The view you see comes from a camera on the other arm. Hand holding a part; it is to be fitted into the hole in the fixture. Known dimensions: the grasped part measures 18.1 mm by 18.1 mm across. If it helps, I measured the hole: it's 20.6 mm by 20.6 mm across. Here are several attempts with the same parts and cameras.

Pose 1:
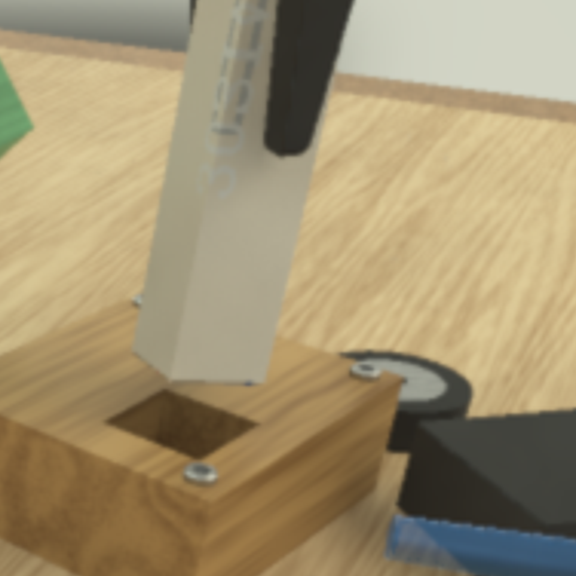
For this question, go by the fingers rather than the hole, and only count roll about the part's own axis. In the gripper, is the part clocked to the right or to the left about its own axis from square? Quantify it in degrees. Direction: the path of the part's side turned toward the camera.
4.3° left
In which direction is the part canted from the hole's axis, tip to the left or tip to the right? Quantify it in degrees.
2.0° left
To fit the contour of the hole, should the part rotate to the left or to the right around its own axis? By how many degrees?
35.2° right
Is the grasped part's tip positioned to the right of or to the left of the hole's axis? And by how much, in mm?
0.9 mm right
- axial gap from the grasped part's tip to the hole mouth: 7.3 mm

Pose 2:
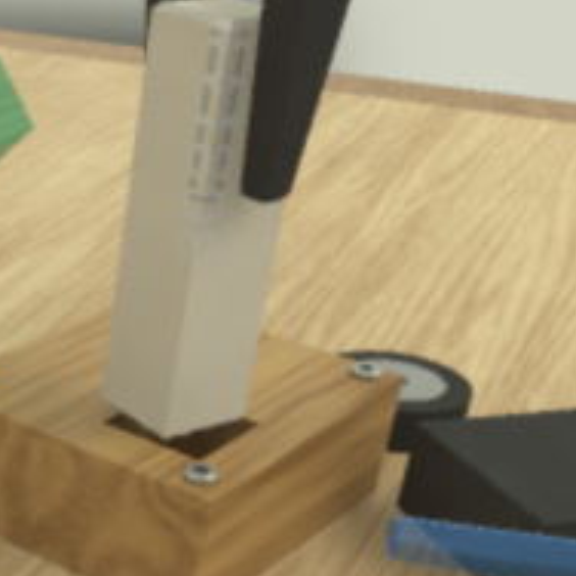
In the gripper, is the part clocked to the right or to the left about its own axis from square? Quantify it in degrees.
0.0°
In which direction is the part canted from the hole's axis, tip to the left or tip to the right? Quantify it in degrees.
0.0°
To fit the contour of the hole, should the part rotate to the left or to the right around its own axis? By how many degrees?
17.2° right
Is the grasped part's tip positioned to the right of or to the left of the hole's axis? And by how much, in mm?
2.2 mm left
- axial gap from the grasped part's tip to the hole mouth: 1.4 mm

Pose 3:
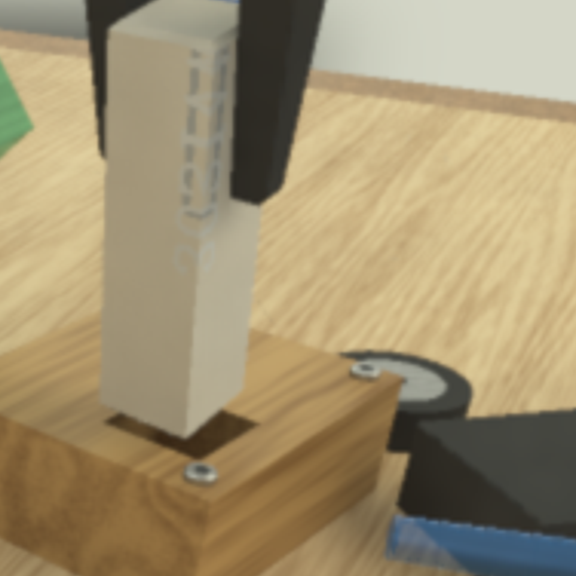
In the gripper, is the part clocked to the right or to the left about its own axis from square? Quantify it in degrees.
0.0°
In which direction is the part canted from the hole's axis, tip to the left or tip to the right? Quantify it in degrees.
4.3° right
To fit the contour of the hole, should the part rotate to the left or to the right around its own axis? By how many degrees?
0.0°
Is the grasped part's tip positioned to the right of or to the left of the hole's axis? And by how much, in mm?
2.5 mm left
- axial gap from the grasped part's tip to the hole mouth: 4.2 mm

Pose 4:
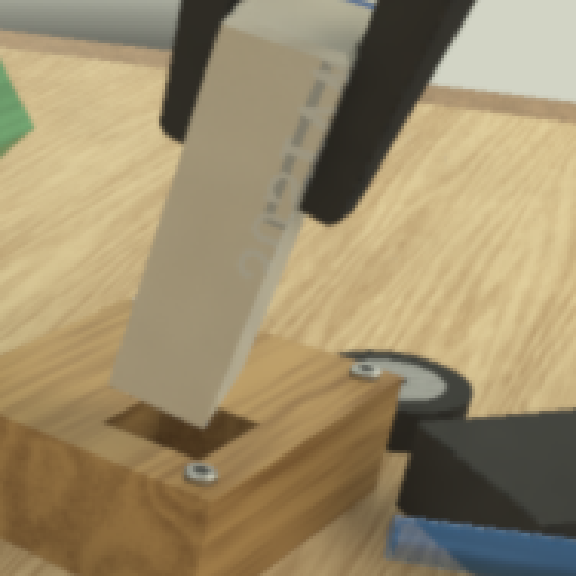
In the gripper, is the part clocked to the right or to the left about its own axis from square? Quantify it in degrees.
13.3° right
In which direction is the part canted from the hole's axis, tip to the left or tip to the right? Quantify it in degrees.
8.2° left
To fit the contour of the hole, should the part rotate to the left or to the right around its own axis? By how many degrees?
13.3° left
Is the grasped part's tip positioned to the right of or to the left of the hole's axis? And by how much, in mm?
2.4 mm left
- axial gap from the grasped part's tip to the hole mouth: 9.9 mm

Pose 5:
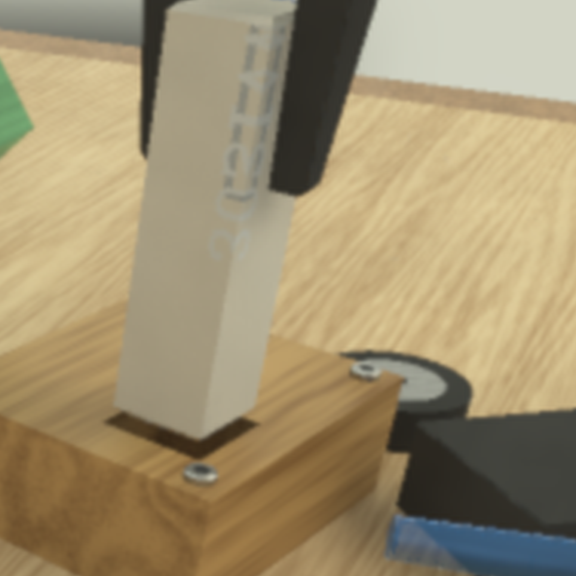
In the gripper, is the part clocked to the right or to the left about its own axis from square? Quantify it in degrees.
0.0°
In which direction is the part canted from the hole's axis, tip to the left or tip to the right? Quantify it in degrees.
0.0°
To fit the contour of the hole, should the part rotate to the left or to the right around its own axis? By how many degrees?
0.0°
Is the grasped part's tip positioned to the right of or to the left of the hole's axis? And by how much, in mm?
0.0 mm
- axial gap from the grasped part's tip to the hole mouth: 2.3 mm

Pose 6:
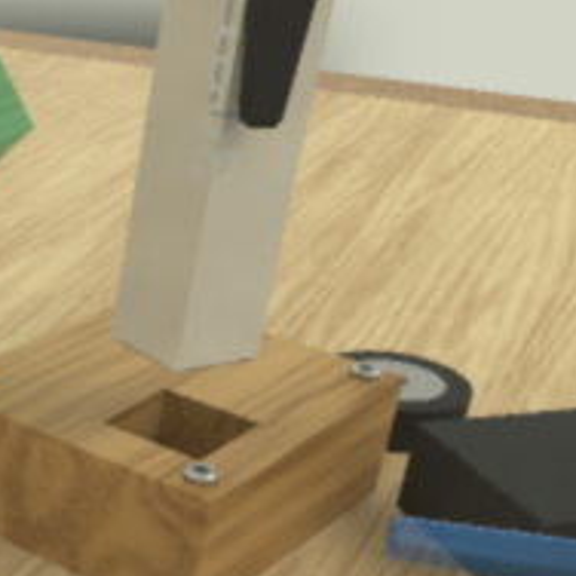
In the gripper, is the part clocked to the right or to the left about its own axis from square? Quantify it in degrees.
24.2° right
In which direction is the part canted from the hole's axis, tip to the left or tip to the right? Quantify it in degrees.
1.2° left
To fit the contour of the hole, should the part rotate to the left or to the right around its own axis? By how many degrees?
18.2° right
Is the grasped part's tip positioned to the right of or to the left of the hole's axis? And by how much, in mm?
1.9 mm left
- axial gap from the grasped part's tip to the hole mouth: 13.6 mm

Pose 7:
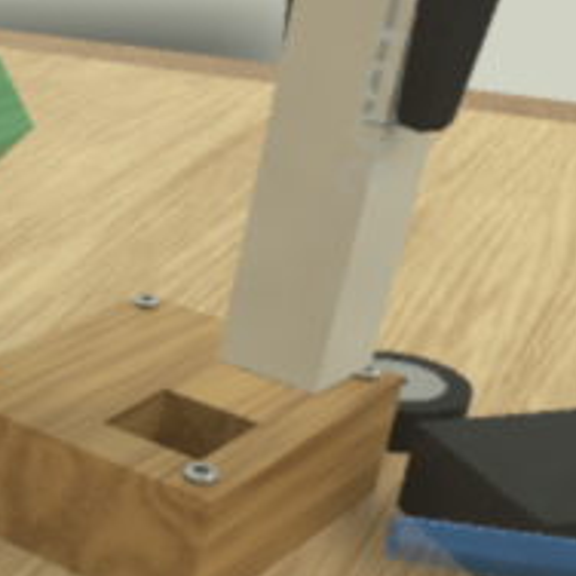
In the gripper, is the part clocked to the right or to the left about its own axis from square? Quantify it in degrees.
25.5° right
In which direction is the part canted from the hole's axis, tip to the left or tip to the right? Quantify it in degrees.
1.7° left
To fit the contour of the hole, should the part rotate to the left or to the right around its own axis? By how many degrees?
1.5° right
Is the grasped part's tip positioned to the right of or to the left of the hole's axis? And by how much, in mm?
16.7 mm right
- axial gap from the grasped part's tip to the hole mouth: 16.7 mm

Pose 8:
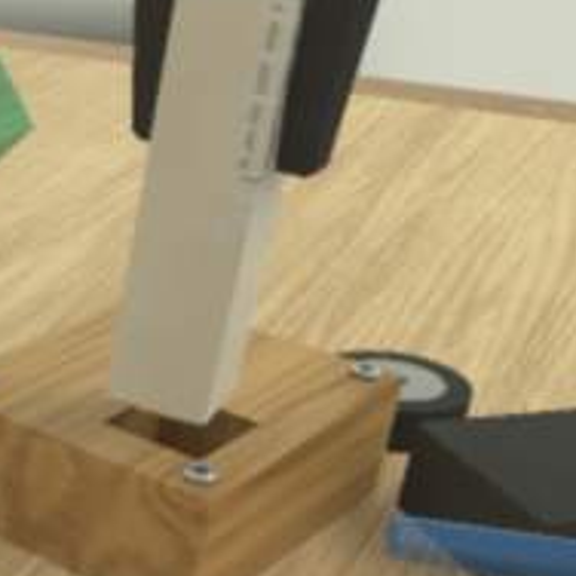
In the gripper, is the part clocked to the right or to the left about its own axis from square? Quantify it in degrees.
13.8° right
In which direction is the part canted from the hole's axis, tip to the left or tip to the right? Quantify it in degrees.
2.3° left
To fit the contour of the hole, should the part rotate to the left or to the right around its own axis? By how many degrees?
13.8° left
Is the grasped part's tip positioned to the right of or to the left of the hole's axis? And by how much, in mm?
2.7 mm left
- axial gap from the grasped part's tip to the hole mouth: 6.9 mm
